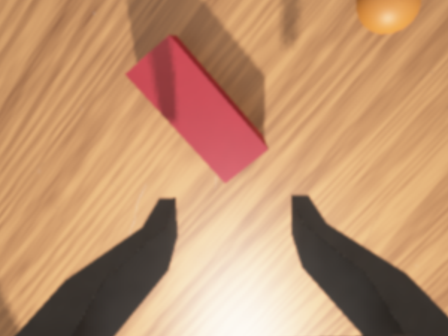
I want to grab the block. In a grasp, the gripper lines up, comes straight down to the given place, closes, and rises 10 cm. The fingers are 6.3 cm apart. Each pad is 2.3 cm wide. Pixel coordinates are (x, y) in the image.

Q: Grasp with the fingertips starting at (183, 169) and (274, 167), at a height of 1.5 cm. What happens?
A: It slips out as the fingers close.
